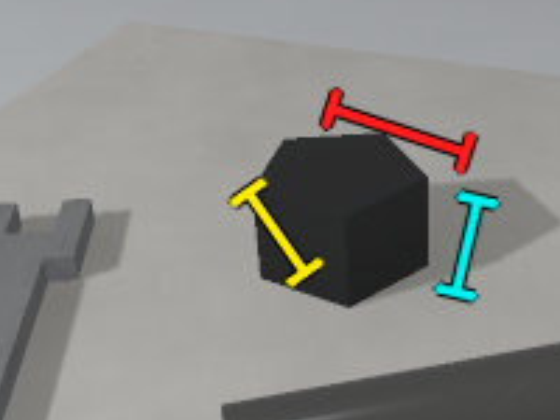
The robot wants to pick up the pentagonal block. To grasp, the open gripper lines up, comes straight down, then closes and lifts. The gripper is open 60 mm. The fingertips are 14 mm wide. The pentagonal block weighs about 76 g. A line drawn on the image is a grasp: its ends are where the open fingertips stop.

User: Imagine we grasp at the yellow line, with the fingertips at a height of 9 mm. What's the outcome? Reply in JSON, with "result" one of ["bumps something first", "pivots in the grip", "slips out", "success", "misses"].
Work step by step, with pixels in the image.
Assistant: Open fingertips: (248, 192) and (304, 272)
Way in: a finger hits the pentagonal block at (319, 199).
Answer: {"result": "bumps something first"}
